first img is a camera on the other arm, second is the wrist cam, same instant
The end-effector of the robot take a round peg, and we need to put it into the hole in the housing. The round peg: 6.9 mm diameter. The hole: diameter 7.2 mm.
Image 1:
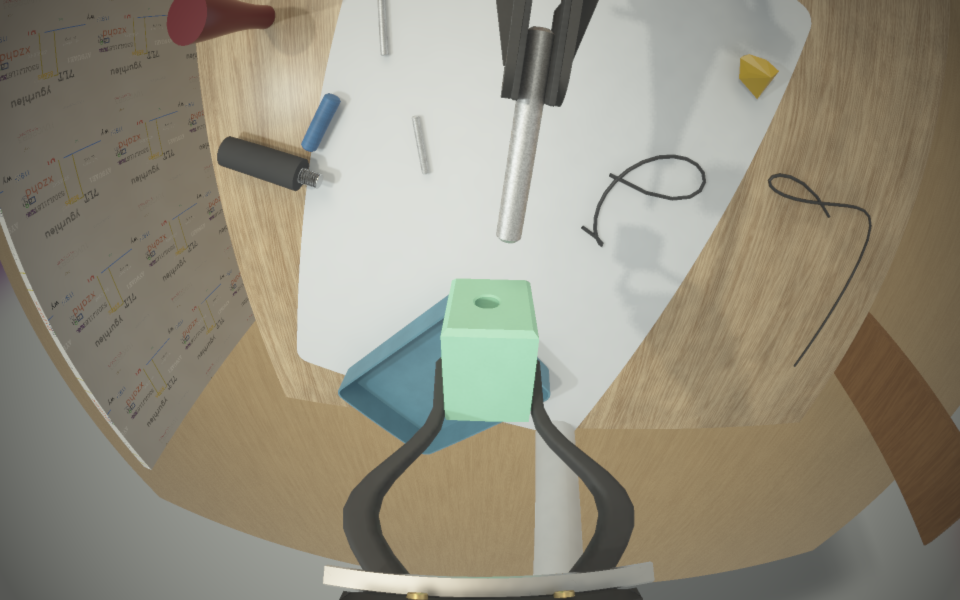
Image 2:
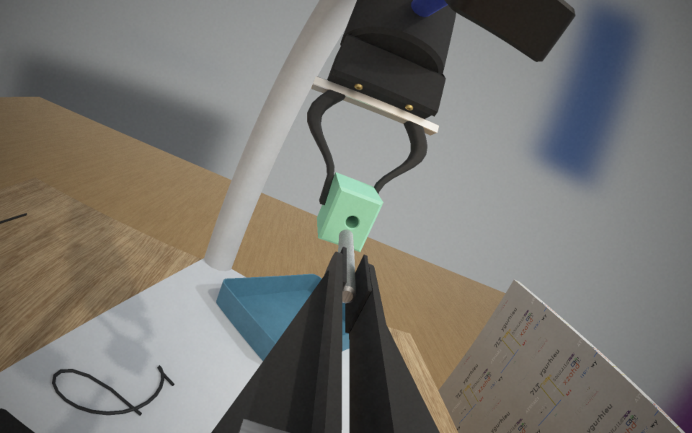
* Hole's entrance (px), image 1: [487, 301]
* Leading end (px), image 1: [507, 240]
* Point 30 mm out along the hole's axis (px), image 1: [489, 199]
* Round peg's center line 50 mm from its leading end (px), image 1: [537, 51]
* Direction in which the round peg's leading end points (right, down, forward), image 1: [-0.12, 0.85, 0.50]
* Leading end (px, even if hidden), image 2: [346, 235]
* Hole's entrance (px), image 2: [352, 222]
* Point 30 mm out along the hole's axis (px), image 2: [359, 246]
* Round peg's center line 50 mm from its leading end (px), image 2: [346, 287]
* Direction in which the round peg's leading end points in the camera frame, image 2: [0.00, -0.31, 0.95]
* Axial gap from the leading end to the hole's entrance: 19 mm
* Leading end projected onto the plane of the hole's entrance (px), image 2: [342, 221]
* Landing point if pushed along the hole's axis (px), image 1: [505, 299]
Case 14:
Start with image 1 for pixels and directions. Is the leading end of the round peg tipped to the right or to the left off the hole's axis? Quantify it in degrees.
Left, 6 deg
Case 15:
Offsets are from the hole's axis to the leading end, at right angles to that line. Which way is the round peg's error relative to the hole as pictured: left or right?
Right
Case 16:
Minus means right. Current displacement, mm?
-5 mm
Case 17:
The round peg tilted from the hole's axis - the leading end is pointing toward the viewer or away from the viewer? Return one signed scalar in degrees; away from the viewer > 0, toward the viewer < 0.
0
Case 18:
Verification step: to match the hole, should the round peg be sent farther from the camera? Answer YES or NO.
NO
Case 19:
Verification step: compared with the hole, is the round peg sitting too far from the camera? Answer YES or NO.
YES
